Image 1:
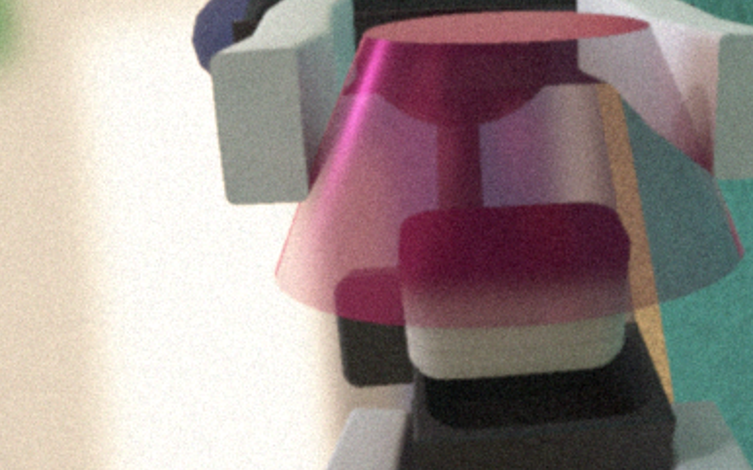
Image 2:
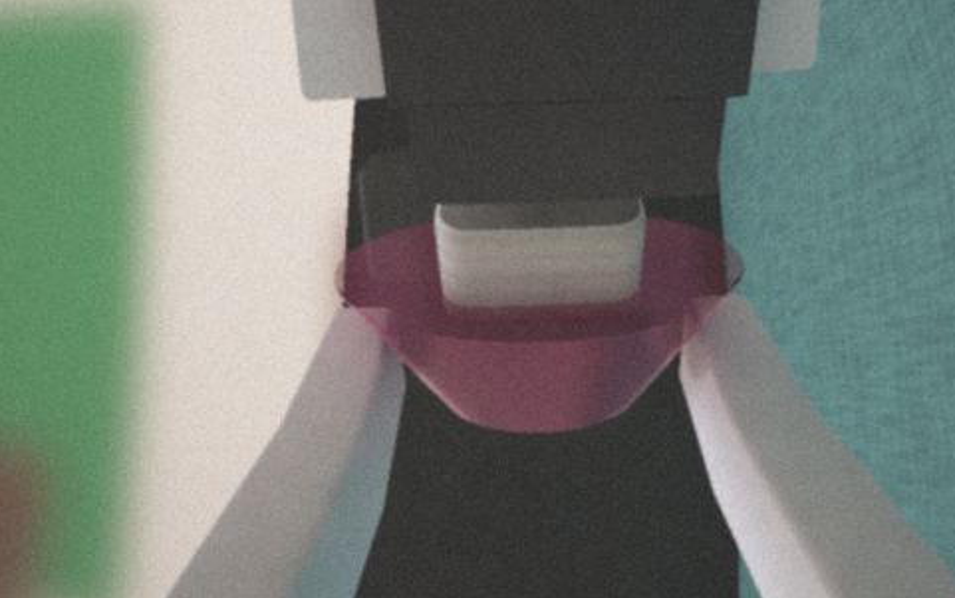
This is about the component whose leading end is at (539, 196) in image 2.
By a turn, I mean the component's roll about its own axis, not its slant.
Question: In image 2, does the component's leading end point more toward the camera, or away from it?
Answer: toward

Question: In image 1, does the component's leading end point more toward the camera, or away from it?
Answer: away

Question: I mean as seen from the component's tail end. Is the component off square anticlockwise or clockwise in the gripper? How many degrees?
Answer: 1 deg clockwise
